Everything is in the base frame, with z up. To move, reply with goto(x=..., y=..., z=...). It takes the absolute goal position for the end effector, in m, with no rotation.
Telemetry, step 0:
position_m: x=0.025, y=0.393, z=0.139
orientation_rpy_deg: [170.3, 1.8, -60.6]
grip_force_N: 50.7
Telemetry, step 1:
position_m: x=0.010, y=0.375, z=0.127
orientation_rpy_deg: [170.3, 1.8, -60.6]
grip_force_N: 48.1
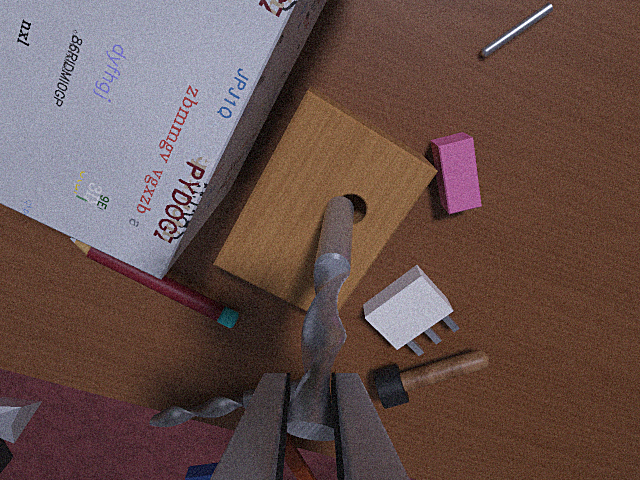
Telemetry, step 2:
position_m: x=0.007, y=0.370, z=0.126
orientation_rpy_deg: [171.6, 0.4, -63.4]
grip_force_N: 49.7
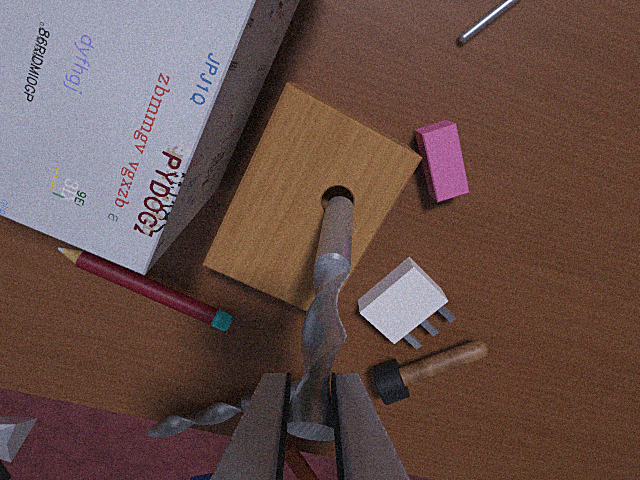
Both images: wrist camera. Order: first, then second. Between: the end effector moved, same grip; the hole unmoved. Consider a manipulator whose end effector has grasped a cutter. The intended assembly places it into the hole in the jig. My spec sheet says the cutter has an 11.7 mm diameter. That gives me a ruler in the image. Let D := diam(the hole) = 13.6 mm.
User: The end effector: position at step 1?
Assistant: x=0.010, y=0.375, z=0.127
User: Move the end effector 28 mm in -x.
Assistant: goto(x=-0.021, y=0.370, z=0.126)
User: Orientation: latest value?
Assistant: [171.6, 0.4, -63.4]
